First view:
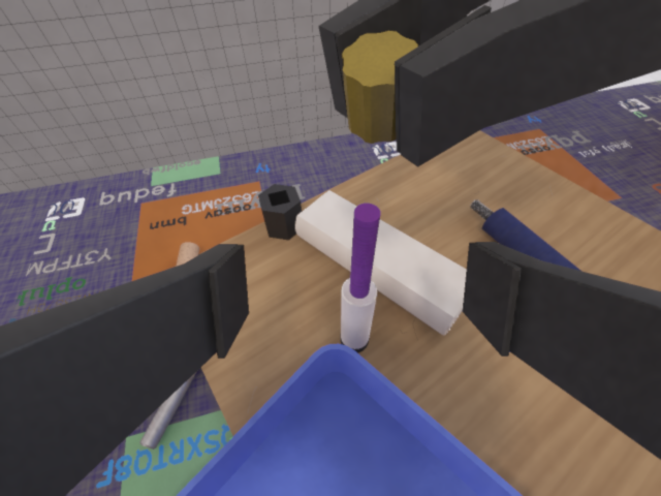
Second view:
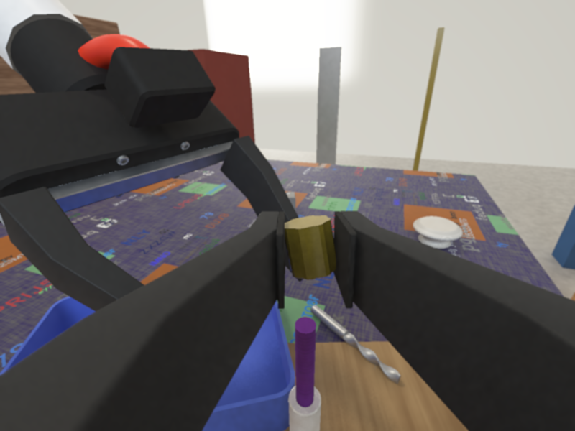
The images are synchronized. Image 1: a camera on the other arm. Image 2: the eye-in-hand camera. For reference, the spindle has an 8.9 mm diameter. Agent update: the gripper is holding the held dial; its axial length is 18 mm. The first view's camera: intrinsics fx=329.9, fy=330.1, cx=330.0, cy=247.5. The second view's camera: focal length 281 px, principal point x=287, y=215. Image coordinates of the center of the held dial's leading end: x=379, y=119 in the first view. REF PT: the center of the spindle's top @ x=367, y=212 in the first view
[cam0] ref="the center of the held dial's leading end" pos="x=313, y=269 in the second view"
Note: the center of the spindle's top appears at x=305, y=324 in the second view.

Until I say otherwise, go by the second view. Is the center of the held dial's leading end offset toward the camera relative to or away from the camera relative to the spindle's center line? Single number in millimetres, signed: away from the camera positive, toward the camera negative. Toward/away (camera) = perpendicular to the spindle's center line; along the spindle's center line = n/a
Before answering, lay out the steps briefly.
The second view: lower end at x=313, y=269, spindle at x=305, y=324
The first view: lower end at x=379, y=119, spindle at x=367, y=212
Let g be the gap along the axis, d the offset away from the second view's camera, and s the offset to the right in the second view
s ≈ 2.9 mm
In the second view it looks 18.6 mm out along the axis: 0.68 g + 0.73 d - 0.01 s = 18.6
In the first view it looks 24.7 mm out along the axis: 0.7 g - 0.45 d + 0.56 s = 24.7
Solving: g = 30.9 mm, d = -3.2 mm
Final answer: -3.2
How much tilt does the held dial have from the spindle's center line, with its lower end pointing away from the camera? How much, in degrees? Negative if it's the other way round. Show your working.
Lower end at x=313, y=269
10 mm back along its center line: x=309, y=243
If it were straight, that would be at x=314, y=245
The difference has a component of 3.5 px away from the camera
At about 1.52 px/mm, that's 3.5 / 1.52 = 2.3 mm
Its tail end leans asin(2.3 / 10) = 13° that way, so its lower end points toward the camera
Final answer: -13
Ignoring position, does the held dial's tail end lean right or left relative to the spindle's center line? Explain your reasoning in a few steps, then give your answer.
Lower end at x=313, y=269
10 mm back along its center line: x=309, y=243
If it were straight, that would be at x=314, y=245
The difference has a component of 5.0 px left
At about 2.89 px/mm, that's 5.0 / 2.89 = 1.7 mm
Its tail end leans asin(1.7 / 10) = 10° that way, so its lower end points right
Final answer: left
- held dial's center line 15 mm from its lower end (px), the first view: x=380, y=69
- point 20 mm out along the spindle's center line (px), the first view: x=372, y=162
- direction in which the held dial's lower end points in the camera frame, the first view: [0.13, 0.38, 0.92]
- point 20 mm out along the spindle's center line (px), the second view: x=305, y=287
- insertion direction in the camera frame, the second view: [0.02, 0.90, 0.44]
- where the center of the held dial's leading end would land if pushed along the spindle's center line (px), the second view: x=312, y=331
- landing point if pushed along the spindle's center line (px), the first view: x=370, y=203
